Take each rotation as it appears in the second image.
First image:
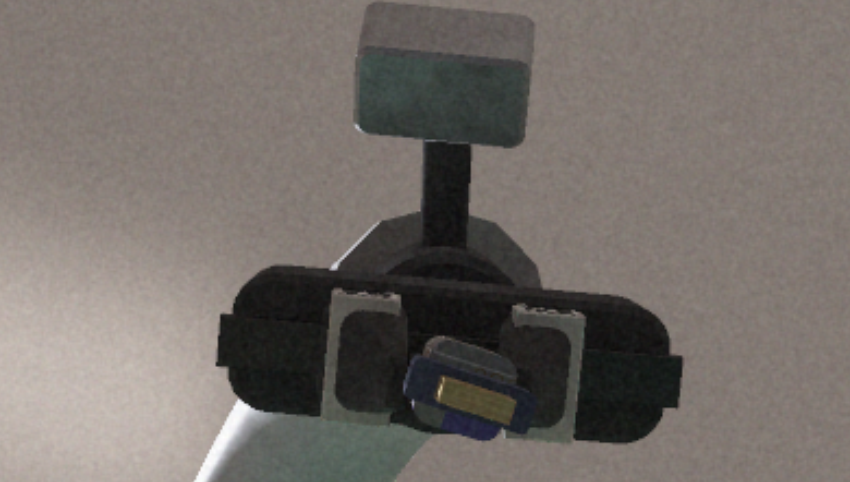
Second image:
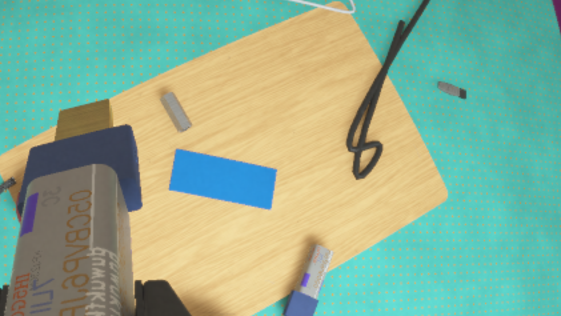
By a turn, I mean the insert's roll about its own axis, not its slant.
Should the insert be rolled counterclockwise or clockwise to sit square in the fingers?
Clockwise
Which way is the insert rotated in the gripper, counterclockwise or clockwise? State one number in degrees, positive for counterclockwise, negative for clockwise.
13
